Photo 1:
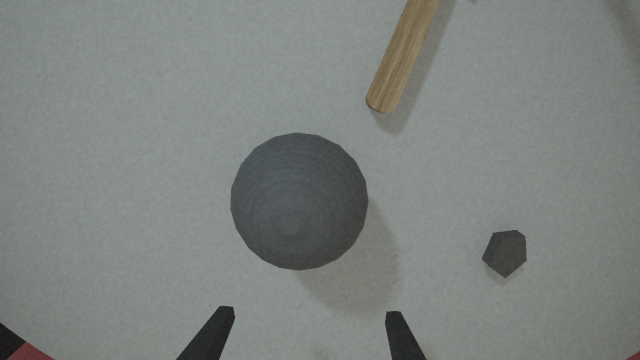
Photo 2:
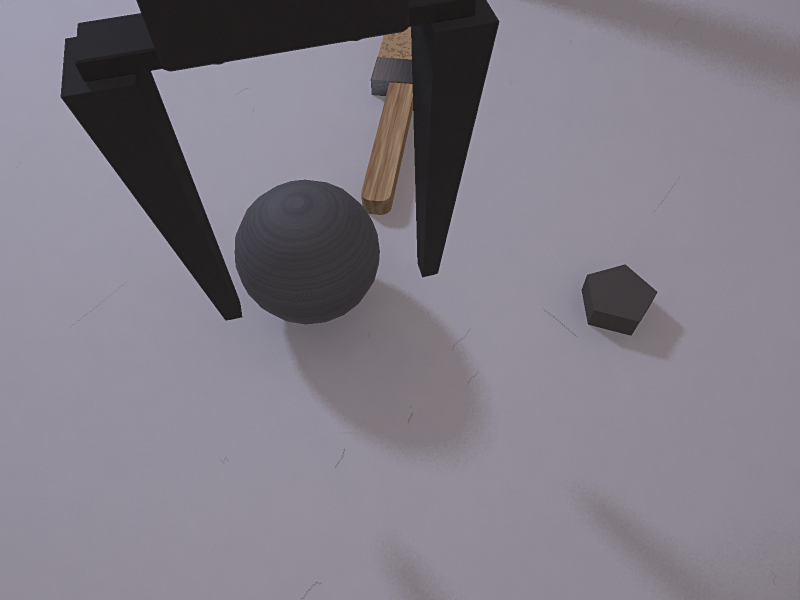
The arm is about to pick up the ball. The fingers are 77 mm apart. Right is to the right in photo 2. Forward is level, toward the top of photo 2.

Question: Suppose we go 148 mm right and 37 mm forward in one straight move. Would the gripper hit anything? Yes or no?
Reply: No
